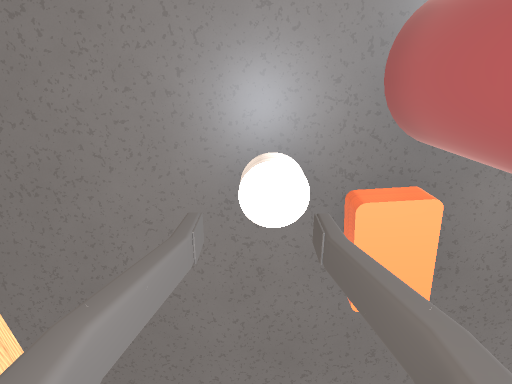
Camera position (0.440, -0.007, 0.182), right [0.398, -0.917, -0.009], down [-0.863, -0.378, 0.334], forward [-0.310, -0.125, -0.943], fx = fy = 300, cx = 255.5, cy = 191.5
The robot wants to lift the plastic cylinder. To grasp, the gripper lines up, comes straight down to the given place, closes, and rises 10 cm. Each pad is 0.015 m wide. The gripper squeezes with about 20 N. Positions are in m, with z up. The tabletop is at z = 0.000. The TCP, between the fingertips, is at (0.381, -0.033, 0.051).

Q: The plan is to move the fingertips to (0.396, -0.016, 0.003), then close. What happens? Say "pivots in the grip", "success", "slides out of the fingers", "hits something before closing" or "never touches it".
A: hits something before closing

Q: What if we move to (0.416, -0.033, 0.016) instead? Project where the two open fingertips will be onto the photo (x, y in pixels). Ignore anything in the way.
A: (235, 148) and (331, 148)

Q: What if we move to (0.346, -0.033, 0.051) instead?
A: (180, 282) and (282, 283)

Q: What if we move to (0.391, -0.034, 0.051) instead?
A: (212, 210) and (324, 210)
